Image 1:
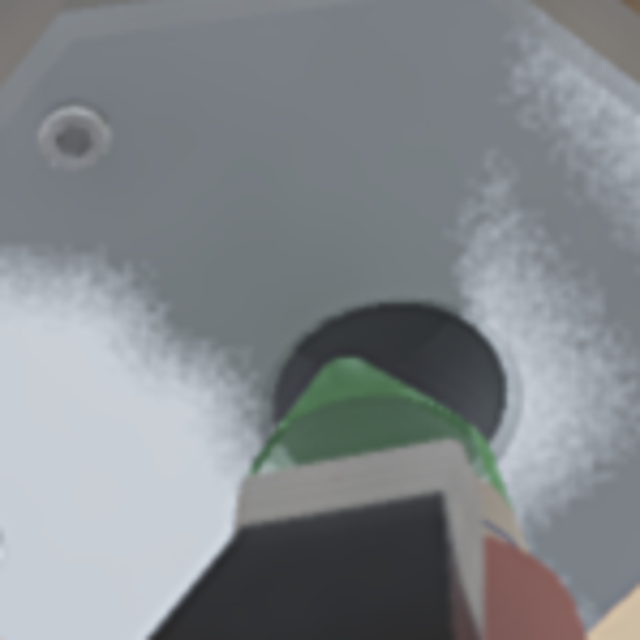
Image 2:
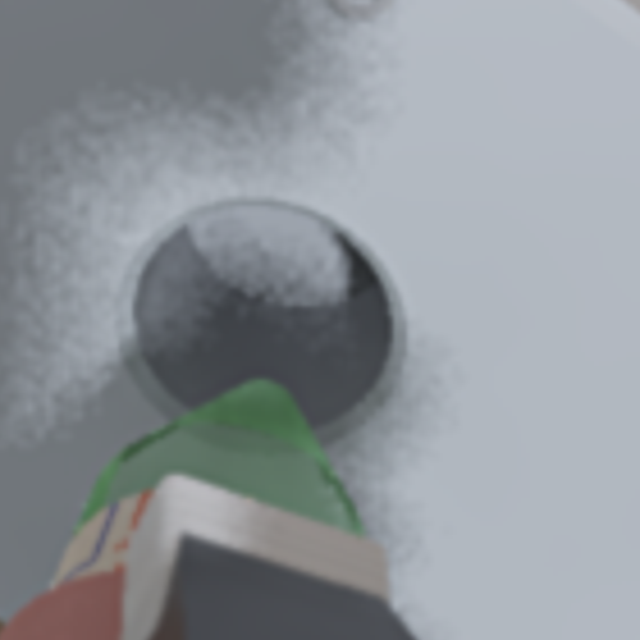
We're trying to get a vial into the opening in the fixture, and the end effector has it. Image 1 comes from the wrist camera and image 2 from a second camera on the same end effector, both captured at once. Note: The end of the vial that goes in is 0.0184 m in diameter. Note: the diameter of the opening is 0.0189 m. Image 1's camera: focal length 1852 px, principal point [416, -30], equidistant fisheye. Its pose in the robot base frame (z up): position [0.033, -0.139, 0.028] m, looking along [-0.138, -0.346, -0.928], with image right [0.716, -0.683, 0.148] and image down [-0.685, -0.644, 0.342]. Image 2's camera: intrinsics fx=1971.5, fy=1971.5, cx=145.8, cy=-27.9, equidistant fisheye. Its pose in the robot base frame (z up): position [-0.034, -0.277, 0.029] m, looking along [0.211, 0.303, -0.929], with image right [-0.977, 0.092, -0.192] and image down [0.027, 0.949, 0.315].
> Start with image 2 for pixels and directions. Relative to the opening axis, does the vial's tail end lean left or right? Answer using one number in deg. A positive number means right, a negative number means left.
0
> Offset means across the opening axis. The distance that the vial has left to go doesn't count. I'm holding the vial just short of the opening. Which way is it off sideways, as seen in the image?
Right.
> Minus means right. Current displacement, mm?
-1.7 mm
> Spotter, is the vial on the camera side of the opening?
No
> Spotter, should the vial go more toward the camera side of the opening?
Yes
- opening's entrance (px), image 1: [392, 410]
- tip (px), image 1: [345, 383]
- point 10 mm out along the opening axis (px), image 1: [411, 483]
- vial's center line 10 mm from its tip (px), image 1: [360, 454]
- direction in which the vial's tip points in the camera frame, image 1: [-0.14, -0.32, 0.94]
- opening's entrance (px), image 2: [259, 331]
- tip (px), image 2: [263, 407]
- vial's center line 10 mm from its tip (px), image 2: [240, 484]
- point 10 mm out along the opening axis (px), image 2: [238, 402]
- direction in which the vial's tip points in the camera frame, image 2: [0.20, -0.34, 0.92]
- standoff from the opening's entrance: 1.4 mm
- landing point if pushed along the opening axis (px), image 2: [265, 397]
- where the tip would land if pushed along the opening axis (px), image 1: [343, 373]
